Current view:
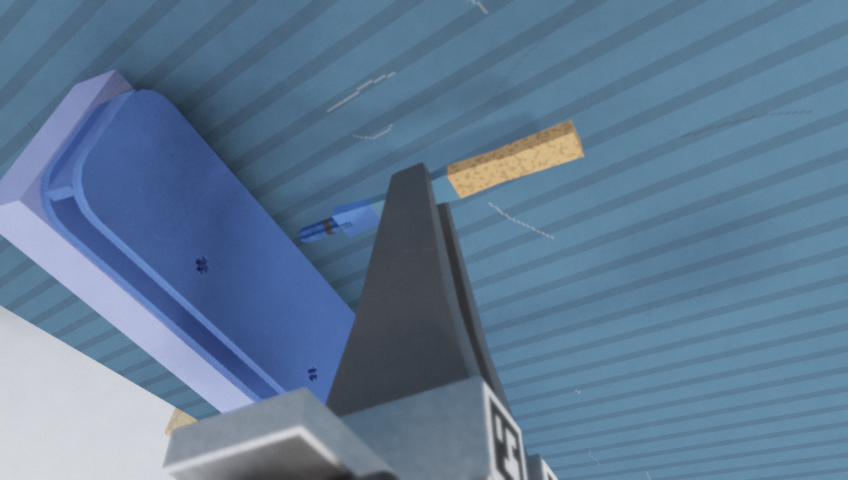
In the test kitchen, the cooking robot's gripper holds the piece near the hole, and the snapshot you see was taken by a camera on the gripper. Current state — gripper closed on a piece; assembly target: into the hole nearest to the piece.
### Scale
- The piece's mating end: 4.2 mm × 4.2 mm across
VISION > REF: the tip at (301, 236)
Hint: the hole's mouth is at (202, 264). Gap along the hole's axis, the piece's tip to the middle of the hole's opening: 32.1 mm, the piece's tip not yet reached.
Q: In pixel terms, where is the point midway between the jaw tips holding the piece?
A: (420, 185)
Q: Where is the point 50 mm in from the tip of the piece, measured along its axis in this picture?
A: (478, 173)
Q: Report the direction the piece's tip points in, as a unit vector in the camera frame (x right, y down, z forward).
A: [-0.89, 0.30, 0.33]
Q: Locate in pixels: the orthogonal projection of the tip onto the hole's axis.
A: (295, 246)
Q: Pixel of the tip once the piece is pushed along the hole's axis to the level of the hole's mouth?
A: (209, 255)
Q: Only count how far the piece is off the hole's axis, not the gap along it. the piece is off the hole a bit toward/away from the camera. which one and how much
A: away, 3 mm
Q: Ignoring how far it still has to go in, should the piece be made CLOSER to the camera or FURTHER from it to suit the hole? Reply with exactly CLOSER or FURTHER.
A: CLOSER
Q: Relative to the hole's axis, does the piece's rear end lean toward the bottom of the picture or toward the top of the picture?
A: up
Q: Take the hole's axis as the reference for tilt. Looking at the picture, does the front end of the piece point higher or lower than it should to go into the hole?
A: lower
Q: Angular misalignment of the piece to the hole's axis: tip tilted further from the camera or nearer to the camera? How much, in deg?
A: nearer, 8°
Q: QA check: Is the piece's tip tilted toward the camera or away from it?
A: The tip is tilted 8° toward the camera.
